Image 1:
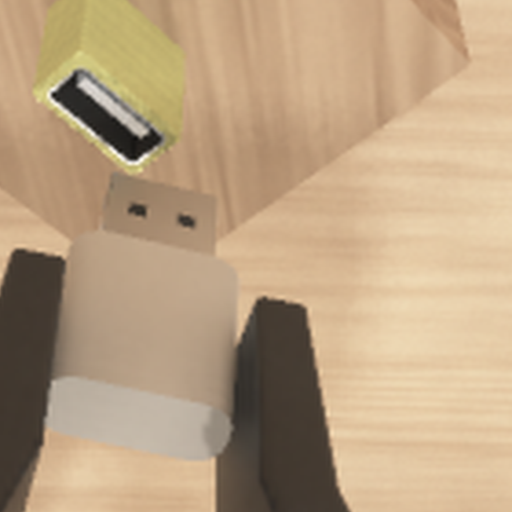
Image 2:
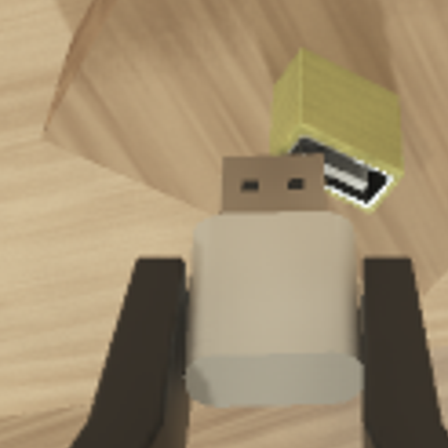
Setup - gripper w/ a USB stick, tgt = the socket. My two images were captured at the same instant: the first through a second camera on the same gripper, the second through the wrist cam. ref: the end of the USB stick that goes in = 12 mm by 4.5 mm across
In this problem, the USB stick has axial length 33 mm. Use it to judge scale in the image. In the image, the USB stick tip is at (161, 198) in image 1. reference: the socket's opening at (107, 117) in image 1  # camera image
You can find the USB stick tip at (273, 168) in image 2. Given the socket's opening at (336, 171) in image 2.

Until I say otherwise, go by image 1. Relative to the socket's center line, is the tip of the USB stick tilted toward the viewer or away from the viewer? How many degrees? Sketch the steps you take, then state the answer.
Tip at (161, 198)
30 mm back along its center line: (137, 397)
If it were straight, that would be at (148, 402)
The difference has a component of 4.0 px toward the viewer
At about 7.21 px/mm, that's 4.0 / 7.21 = 0.6 mm
Its rear end leans asin(0.6 / 30) = 1° that way, so its tip points away from the viewer
=> away, 1°
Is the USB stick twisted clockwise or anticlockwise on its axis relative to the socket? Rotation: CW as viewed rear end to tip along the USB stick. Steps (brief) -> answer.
Across its tip, its midline runs from (107, 185) to (213, 211)
Matched to the socket, that would run from (122, 165) to (198, 230)
So it's rolled about 32° anticlockwise
=> anticlockwise
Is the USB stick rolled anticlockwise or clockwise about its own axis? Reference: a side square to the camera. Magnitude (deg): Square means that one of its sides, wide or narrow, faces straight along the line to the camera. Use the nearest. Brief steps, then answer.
Across its tip, its midline runs from (107, 185) to (213, 211)
Square to the camera, that would run from (106, 191) to (215, 205)
So it's rolled about 8° clockwise
=> clockwise, 8°
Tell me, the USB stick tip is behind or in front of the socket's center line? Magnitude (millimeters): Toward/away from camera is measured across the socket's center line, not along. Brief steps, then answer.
Image 1: tip at (161, 198), socket at (107, 117)
Image 2: tip at (273, 168), socket at (336, 171)
Let g be the gap along the axis, d the offset away from image 1's camera, and s the offset to the right in image 1
s ≈ 6.6 mm
In image 1 it looks 8.0 mm out along the axis: 0.59 g + 0.81 d - 0.03 s = 8.0
In image 2 it looks -0.3 mm out along the axis: 0.63 g - 0.77 d + 0.12 s = -0.3
Solving: g = 5.6 mm, d = 6.0 mm
=> behind, 6.0 mm
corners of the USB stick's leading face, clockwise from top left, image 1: (112, 169), (219, 195), (208, 226), (103, 201)
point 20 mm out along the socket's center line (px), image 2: (336, 283)
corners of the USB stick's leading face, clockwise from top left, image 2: (221, 155), (324, 152), (324, 181), (224, 184)
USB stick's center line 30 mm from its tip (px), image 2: (274, 358)
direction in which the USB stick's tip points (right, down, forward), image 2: [-0.04, -0.70, 0.71]
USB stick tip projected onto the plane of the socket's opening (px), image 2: (275, 139)
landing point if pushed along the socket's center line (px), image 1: (163, 166)
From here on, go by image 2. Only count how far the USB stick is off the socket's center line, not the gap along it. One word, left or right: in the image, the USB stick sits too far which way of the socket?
left
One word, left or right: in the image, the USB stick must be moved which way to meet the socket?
right
